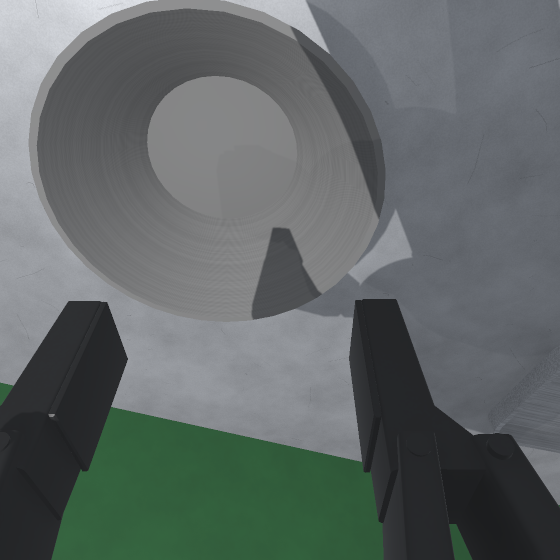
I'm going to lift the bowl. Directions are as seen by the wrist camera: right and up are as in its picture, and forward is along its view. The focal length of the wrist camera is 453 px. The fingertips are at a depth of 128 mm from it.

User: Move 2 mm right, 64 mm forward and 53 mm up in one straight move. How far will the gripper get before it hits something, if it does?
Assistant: All the way

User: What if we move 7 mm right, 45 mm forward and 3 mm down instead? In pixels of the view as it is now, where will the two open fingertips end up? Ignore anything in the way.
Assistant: [179, 326] and [352, 326]

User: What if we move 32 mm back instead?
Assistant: [62, 348] and [374, 347]

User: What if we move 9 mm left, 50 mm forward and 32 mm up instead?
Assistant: [140, 236] and [307, 234]

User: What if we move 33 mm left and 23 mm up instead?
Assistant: [2, 251] and [233, 249]

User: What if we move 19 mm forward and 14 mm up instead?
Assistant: [139, 281] and [342, 279]

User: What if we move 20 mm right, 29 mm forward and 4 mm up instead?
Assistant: [204, 310] and [395, 308]

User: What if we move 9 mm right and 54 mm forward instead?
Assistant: [189, 316] and [353, 315]
